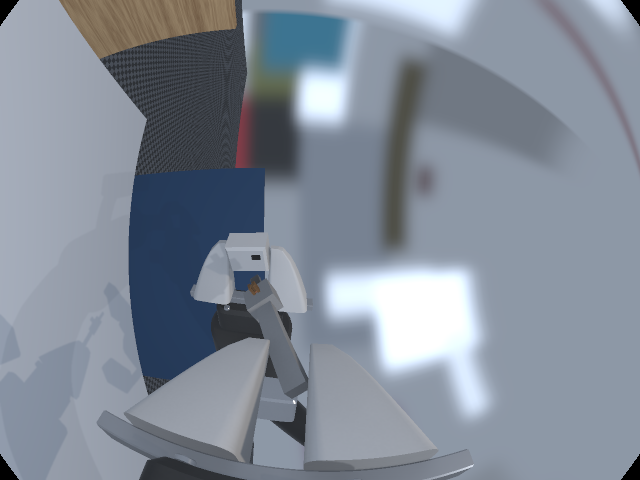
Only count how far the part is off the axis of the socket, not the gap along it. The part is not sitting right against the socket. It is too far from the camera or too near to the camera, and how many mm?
Too near to the camera, by 5.2 mm.
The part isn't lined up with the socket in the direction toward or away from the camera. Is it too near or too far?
Too near
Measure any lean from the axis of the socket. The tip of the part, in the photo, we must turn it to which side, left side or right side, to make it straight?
right
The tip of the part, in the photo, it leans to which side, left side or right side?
left
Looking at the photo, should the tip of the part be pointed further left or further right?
It should be pointed further right.
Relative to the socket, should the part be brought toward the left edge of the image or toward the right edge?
It should be brought toward the left edge.
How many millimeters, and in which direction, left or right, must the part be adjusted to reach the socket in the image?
1.9 mm, left
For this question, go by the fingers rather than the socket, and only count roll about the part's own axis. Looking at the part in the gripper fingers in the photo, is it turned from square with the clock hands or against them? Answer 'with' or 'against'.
against
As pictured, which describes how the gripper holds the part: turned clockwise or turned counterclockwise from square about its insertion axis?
It's held turned counterclockwise from square.
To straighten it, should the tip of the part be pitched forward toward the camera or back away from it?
The tip should be pitched forward toward the camera.
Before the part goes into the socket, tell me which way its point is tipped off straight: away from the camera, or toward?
Away
